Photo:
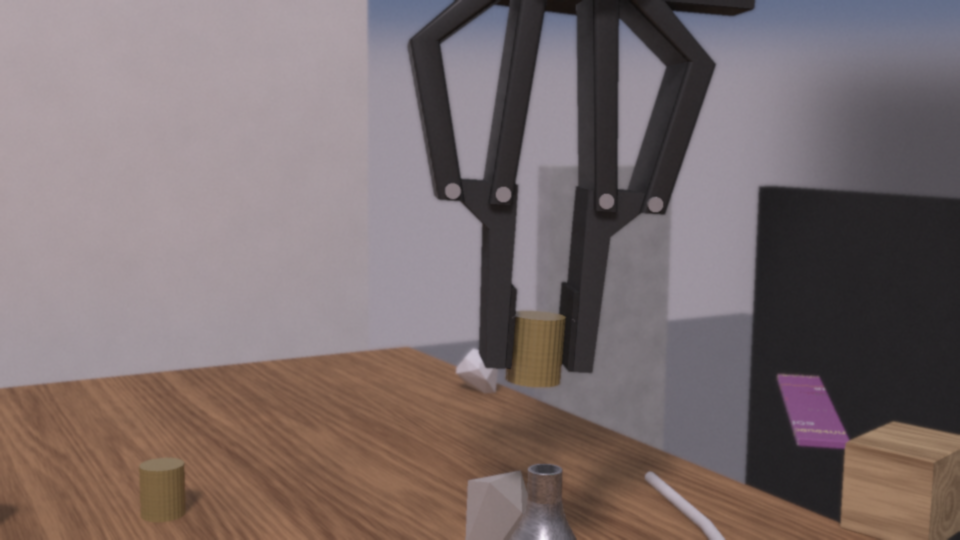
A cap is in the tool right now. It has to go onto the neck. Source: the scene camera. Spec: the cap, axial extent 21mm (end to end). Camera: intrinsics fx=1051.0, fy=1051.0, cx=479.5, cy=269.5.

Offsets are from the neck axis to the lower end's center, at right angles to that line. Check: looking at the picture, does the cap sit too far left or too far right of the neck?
Too far left

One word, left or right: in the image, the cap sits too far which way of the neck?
left

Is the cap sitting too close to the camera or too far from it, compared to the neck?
Too far

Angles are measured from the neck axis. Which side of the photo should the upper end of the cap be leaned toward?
The left.
